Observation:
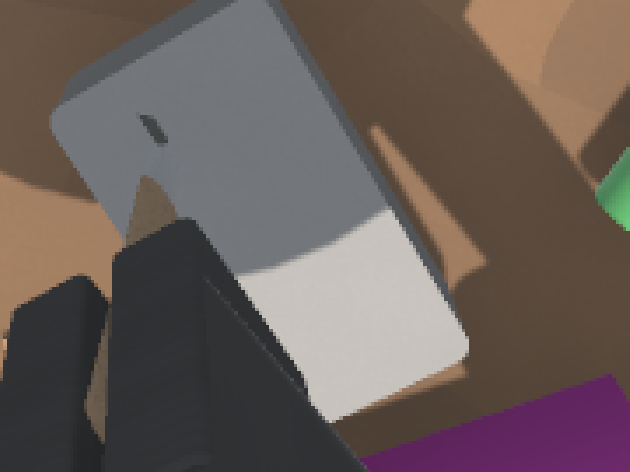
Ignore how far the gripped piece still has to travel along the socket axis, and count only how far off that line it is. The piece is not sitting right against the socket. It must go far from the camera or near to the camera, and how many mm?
Near to the camera, by 1.6 mm.
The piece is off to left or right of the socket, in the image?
Right
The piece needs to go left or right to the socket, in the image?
Left
